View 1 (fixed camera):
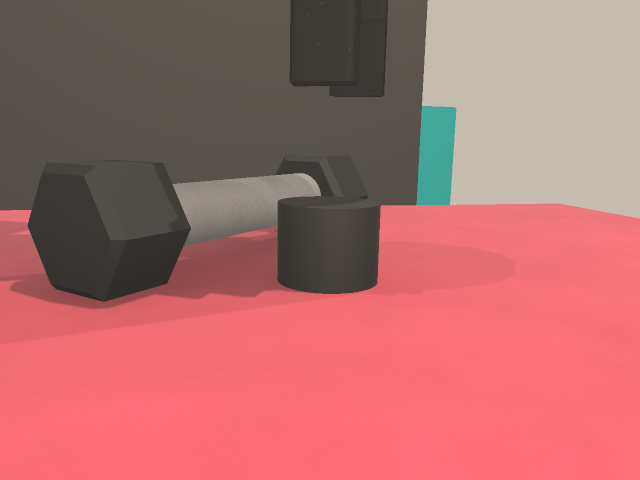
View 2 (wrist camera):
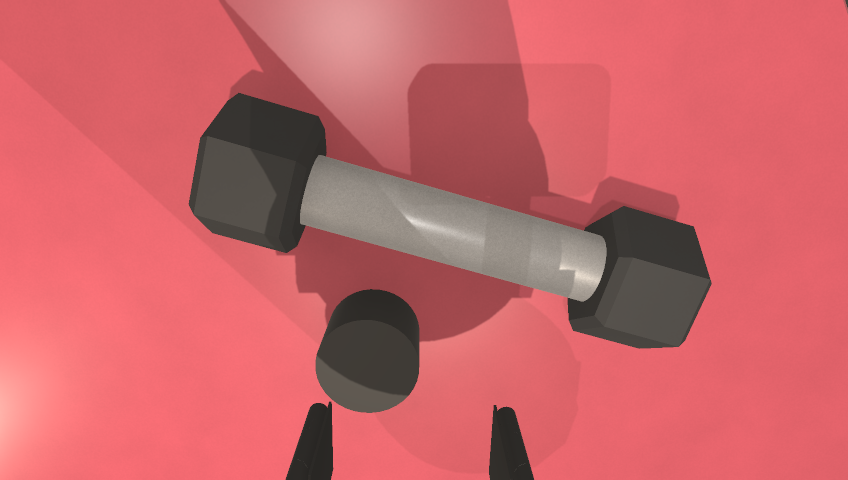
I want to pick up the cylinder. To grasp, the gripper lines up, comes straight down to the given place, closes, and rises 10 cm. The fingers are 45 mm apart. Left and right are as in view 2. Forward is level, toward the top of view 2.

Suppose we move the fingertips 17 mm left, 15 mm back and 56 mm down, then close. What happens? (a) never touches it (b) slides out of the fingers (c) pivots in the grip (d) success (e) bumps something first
d
